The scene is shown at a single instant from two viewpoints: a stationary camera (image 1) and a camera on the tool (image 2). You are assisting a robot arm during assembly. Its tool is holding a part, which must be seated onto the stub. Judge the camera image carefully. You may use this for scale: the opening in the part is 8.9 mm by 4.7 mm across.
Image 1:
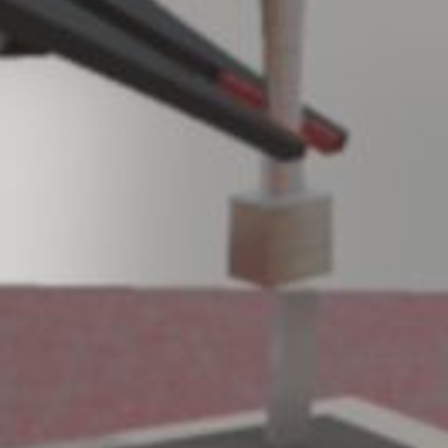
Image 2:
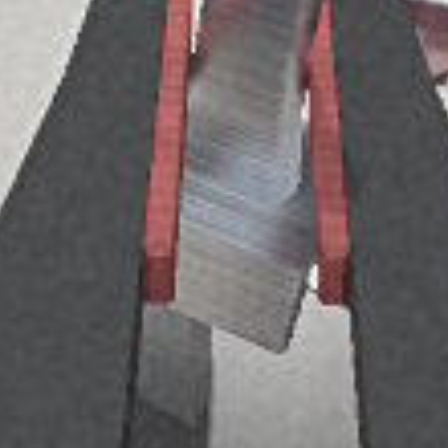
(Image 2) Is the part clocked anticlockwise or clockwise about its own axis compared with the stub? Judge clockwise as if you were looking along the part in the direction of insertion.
Anticlockwise
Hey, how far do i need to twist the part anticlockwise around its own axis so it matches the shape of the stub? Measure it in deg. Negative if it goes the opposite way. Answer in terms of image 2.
-6
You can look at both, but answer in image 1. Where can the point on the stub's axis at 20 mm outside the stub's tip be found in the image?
(302, 188)
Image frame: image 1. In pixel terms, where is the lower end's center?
(280, 275)
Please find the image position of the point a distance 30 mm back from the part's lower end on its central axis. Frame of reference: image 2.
(250, 65)
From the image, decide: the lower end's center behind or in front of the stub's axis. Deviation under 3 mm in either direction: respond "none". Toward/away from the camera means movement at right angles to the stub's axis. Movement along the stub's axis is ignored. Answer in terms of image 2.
none
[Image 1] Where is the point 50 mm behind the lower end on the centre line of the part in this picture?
(282, 21)
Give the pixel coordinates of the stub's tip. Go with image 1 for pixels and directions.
(296, 289)
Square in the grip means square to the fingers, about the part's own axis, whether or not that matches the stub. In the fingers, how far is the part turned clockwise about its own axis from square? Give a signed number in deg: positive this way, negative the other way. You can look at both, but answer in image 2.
19
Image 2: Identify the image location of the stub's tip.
(158, 255)
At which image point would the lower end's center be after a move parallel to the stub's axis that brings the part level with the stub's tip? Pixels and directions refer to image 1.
(279, 292)
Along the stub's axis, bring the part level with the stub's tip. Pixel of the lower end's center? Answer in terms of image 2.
(218, 264)
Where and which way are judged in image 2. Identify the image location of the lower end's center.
(218, 247)
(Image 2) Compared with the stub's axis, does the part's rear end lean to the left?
No
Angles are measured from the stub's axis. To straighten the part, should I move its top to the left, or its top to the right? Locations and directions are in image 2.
Top to the left
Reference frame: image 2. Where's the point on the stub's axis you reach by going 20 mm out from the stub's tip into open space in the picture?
(149, 142)
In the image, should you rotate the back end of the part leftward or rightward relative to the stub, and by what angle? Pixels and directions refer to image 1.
Rightward, 3°
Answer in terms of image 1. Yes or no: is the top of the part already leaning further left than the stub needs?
yes
